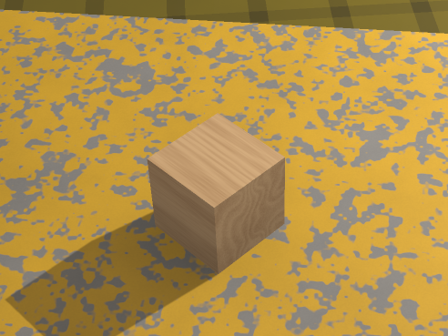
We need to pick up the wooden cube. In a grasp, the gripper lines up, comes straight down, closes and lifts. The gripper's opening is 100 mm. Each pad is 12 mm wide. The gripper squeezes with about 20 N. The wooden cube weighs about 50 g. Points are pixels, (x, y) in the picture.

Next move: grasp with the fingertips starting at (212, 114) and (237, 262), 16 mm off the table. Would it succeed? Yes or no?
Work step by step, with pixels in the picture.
Way in: clear.
The fingers overlap it by 27 mm from their tips.
Width at the pads: 58 mm
Once gripped, the pads press on it head-on.
Weight: about 50 g
Center of mass: (218, 192), 4 mm horizontally from the middle of where it's gripped
The pads can hold that.
Answer: Yes
